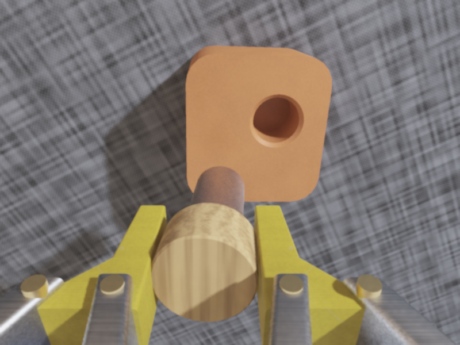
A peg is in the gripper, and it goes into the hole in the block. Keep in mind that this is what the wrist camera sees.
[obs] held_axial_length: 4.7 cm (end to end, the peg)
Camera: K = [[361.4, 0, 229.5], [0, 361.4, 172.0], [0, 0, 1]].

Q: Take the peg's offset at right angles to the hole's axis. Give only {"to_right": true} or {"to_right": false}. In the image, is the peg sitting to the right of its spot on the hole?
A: {"to_right": false}
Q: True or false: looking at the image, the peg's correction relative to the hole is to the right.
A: True
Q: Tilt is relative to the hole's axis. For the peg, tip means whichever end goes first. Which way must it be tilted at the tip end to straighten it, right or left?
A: left
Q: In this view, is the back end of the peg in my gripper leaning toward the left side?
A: Yes
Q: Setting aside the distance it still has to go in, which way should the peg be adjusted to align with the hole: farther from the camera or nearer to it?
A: Nearer
